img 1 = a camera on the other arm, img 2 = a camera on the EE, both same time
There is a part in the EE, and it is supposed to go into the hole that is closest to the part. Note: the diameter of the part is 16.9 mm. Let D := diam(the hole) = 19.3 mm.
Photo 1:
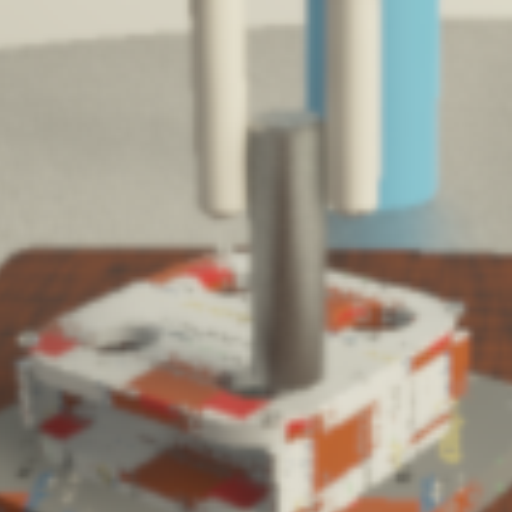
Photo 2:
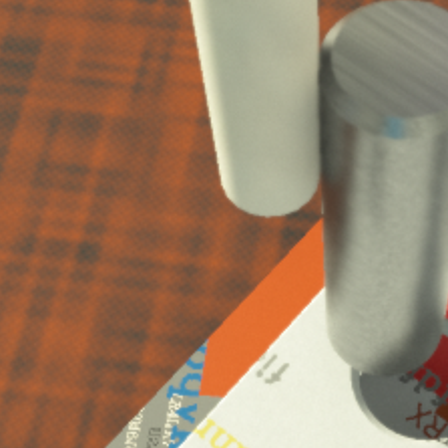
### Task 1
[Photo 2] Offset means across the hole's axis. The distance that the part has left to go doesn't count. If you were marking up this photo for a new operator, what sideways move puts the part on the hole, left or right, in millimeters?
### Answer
Right, 7 mm
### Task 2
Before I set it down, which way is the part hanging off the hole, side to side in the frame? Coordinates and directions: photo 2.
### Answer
Left
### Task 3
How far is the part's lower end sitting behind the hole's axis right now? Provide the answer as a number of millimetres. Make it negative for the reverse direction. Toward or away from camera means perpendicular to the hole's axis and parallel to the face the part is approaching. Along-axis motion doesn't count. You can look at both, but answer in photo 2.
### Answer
5
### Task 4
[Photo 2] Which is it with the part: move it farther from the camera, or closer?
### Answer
Move it closer to the camera, 5 mm.
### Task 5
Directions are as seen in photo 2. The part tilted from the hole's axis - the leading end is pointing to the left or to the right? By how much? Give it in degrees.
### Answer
0°
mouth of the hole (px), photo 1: (262, 379)
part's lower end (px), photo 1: (289, 380)
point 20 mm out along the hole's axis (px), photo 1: (260, 297)
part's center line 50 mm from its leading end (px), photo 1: (286, 164)
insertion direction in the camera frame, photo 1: [-0.01, 0.86, 0.51]
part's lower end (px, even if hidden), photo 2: (384, 326)
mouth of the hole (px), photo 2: (425, 373)
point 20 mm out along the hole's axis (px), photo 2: (437, 314)
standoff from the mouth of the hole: 3 mm
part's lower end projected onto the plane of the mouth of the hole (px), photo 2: (383, 333)
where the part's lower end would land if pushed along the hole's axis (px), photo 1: (289, 390)
